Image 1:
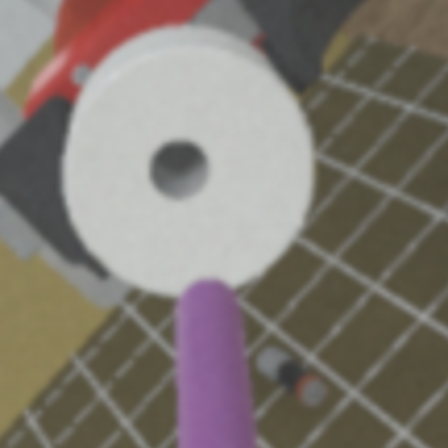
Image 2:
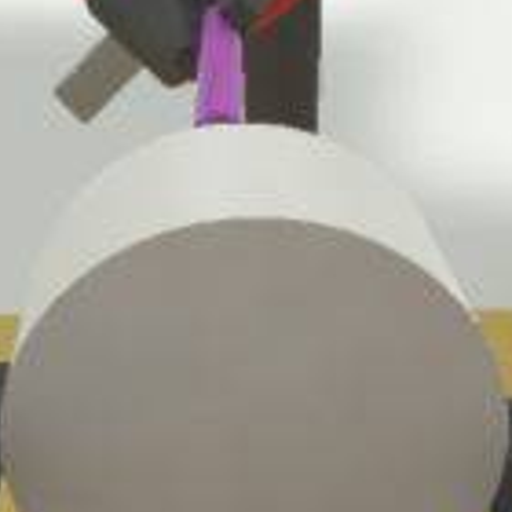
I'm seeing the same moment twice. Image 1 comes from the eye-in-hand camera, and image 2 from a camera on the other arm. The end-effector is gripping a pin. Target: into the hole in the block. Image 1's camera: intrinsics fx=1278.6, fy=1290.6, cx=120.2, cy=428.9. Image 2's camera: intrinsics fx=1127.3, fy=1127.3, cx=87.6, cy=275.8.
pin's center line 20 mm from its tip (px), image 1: (213, 377)
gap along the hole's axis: 59.0 mm
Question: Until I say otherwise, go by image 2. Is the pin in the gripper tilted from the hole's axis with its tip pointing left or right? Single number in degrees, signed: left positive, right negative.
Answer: 2
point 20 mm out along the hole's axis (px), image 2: (230, 222)
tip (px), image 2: (219, 138)
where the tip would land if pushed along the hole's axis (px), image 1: (189, 185)
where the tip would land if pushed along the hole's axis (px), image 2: (242, 326)
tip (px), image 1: (208, 308)
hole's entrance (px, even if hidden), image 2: (239, 300)
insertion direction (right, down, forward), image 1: [0.01, -0.42, 0.91]
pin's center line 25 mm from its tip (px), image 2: (220, 91)
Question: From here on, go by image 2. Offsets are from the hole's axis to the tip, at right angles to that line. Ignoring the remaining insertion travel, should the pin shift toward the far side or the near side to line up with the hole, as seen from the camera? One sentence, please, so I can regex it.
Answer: It should shift toward the near side.
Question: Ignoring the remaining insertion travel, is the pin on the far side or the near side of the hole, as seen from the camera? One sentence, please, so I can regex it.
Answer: It is on the far side.
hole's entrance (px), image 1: (179, 170)
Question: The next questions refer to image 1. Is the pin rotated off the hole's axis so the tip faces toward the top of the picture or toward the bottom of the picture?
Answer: up
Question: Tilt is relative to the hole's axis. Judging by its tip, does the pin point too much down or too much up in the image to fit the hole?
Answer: up
